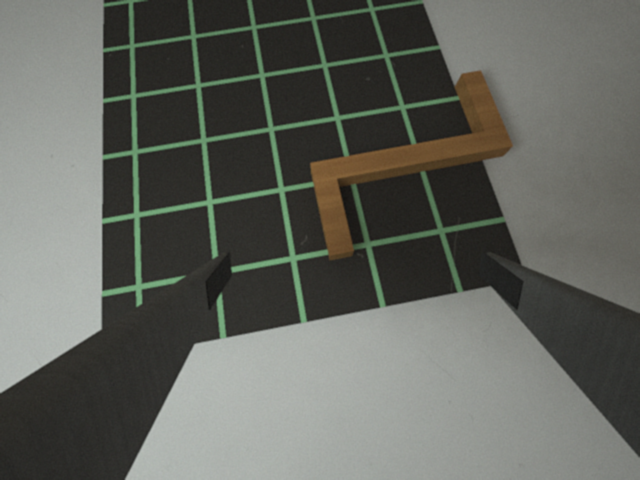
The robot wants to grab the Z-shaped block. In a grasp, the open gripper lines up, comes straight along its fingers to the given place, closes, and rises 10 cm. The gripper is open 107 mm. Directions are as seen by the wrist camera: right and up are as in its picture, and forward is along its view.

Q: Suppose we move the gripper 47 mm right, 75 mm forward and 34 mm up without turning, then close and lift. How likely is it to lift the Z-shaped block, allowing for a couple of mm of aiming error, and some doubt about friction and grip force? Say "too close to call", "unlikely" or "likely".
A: unlikely

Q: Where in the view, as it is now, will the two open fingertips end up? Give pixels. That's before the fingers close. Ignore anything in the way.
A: (333, 203) and (496, 203)

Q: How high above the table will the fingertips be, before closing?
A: 7 mm
